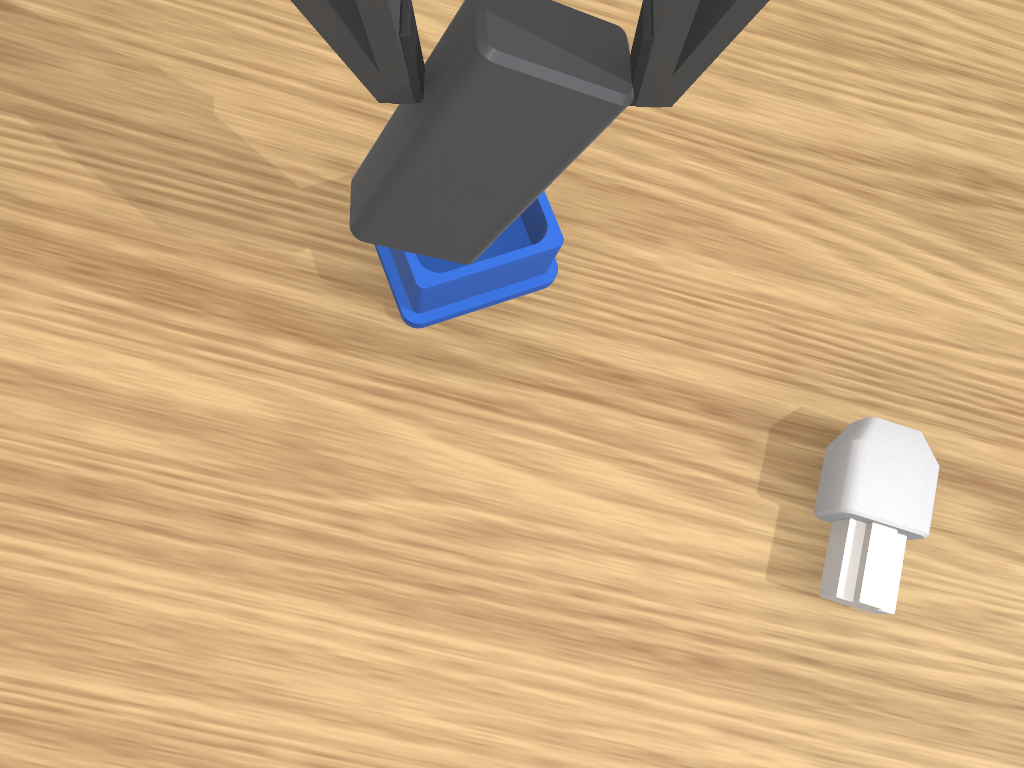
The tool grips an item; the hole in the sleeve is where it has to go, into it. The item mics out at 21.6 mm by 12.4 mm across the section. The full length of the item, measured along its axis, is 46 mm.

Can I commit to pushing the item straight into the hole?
No. Tilt the item's upper end 17° left and 11° towards the camera, pivoting on its lower end. Roll it 22° counterclockwise, as seen from its upper end. Shift the item 10 mm right and 9 mm away from the camera. Then guide it straight in.

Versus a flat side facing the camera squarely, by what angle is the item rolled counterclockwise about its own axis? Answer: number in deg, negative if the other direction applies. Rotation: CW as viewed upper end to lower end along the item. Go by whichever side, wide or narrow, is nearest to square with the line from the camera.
32
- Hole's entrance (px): [475, 219]
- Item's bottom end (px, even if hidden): [413, 222]
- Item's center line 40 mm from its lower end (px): [534, 70]
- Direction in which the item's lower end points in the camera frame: [-0.47, 0.33, 0.82]
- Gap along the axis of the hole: 13 mm
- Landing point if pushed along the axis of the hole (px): [409, 252]
